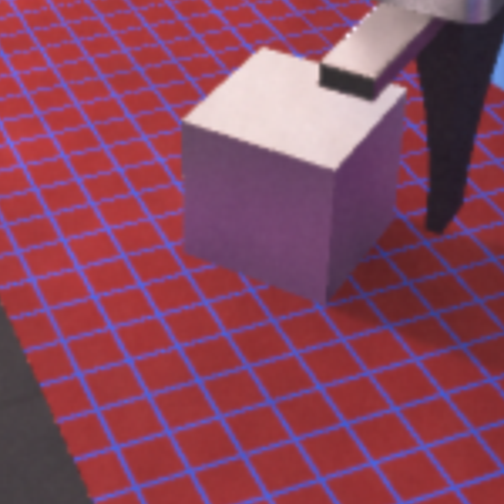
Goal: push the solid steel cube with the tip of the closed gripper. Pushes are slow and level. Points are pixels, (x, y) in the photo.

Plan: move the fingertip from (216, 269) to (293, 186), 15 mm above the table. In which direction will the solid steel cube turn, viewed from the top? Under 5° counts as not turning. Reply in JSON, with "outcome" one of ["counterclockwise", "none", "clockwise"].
{"outcome": "none"}
